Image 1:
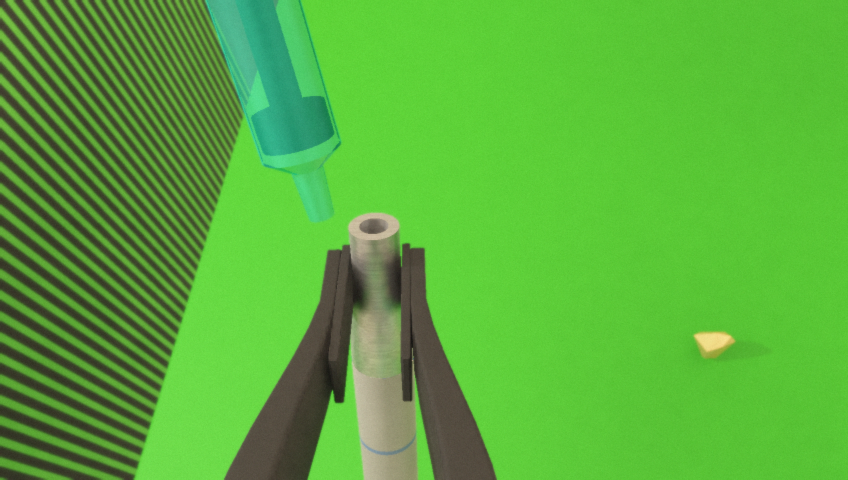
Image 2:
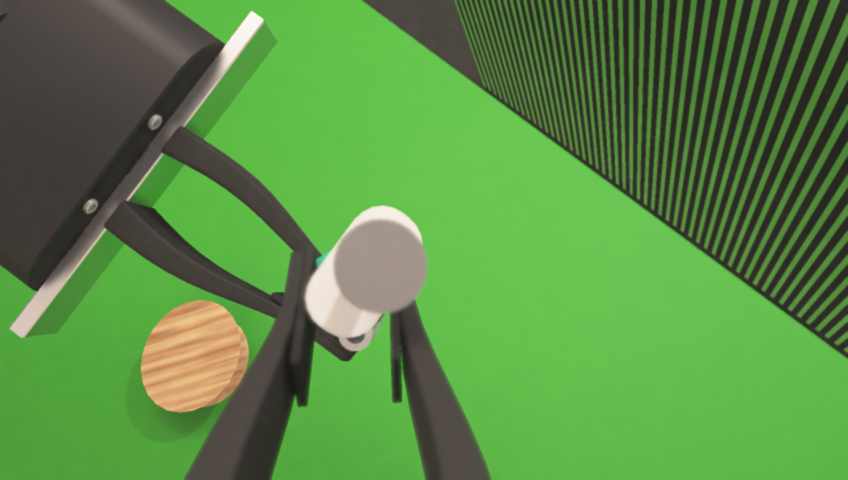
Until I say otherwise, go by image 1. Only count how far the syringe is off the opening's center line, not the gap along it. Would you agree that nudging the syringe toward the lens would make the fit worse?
Yes

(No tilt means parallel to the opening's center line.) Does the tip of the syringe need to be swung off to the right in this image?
No.

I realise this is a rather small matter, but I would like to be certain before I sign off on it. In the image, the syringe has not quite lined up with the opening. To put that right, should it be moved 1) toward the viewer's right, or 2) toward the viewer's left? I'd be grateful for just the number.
1

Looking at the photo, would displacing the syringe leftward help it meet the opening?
No

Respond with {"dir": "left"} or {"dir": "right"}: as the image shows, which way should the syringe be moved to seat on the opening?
{"dir": "right"}

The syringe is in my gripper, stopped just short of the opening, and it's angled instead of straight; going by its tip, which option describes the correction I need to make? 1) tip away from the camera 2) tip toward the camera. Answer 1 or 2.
1

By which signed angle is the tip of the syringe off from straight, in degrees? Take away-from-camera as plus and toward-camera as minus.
-9.8°

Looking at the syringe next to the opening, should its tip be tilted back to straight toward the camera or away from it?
Its tip should be tilted back away from the camera.
